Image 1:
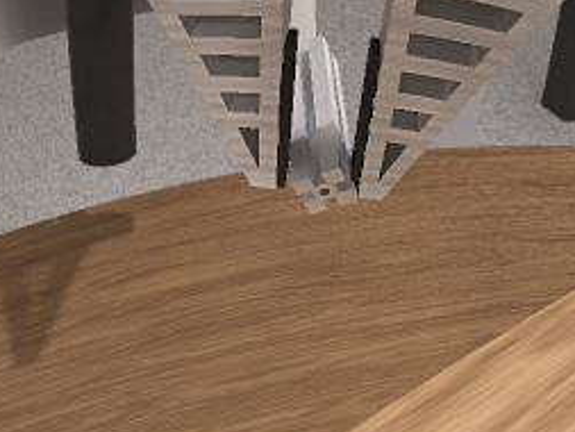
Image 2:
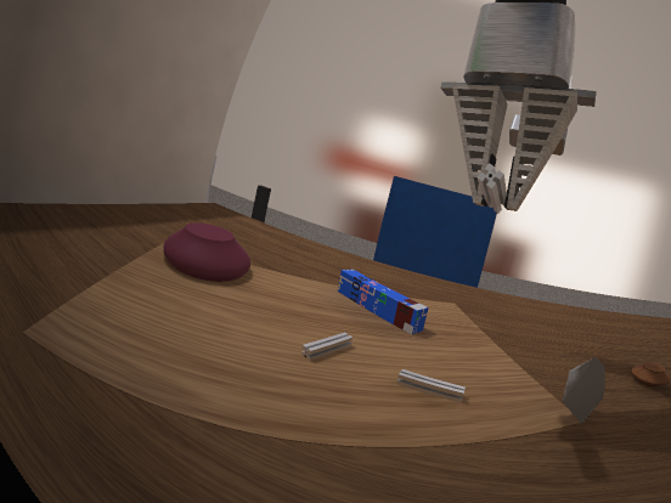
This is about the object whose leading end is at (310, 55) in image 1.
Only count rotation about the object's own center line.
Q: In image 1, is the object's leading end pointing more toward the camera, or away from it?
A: Away

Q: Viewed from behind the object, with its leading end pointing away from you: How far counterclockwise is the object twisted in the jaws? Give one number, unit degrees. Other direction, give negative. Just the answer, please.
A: 27

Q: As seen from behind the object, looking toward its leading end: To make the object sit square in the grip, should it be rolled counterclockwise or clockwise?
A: Clockwise

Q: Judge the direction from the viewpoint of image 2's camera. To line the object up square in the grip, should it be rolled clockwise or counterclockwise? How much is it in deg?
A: 27° counterclockwise

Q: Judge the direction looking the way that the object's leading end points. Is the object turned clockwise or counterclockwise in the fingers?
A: Counterclockwise
